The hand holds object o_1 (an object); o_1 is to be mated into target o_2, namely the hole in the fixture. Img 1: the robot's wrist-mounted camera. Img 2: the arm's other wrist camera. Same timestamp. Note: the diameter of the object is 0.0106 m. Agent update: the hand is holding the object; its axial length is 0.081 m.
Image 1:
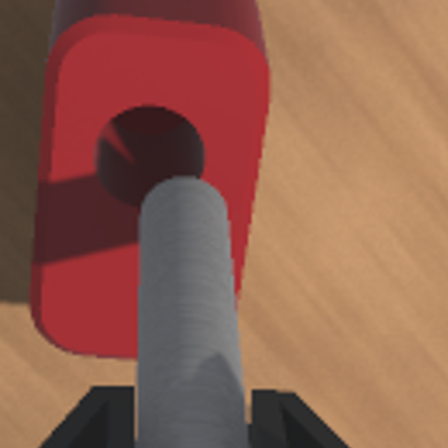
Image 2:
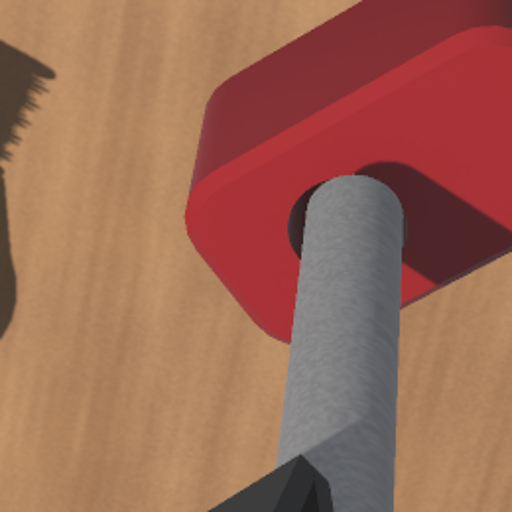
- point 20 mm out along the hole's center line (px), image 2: (343, 331)
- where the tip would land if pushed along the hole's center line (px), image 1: (182, 192)

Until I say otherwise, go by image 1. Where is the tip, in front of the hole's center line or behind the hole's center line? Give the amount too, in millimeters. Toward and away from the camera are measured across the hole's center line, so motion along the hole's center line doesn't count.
5 mm behind

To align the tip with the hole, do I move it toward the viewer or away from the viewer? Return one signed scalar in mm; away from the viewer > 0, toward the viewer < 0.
-5
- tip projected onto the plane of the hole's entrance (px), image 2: (355, 183)
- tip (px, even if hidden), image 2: (355, 213)
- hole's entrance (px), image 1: (149, 158)

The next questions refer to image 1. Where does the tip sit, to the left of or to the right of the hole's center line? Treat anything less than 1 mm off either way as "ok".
right

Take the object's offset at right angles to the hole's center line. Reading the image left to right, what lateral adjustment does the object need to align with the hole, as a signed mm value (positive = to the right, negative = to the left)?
-4 mm
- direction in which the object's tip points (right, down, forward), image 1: [-0.03, -0.52, 0.86]

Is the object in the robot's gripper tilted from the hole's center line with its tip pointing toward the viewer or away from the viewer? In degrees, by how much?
2 deg away

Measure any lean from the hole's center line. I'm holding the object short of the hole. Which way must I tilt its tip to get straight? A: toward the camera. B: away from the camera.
A
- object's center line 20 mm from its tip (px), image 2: (346, 322)
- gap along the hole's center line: 6 mm
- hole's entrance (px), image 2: (347, 229)
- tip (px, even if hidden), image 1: (183, 215)
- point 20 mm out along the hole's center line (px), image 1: (149, 233)
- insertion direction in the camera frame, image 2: [0.04, -0.44, 0.90]
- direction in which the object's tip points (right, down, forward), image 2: [0.06, -0.46, 0.88]

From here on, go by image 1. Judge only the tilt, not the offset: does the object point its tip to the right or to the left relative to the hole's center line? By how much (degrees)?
0 deg

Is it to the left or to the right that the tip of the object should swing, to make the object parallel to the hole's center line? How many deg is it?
0 deg
